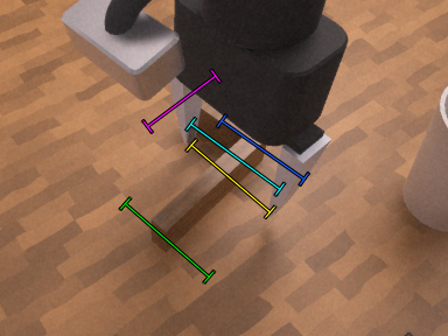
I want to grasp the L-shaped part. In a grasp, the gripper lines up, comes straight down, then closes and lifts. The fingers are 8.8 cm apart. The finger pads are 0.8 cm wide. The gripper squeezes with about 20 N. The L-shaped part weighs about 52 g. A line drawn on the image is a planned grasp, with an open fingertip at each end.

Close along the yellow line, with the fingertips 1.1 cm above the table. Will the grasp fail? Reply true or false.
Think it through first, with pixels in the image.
Open fingertips: (191, 145) and (270, 212)
Way in: clear.
The fingers overlap it by 2.2 cm from their tips.
Width at the pads: 1.4 cm
Once gripped, the pads press on it head-on.
Weight: about 52 g
Center of mass: (214, 165), 1.3 cm horizontally from the middle of where it's gripped
The pads can hold that.
Answer: false
